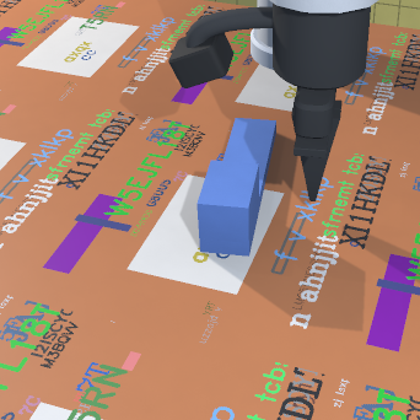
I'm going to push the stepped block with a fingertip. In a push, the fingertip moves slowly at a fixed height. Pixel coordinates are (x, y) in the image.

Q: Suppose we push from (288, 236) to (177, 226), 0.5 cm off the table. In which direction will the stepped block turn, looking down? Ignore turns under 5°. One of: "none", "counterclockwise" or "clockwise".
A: clockwise
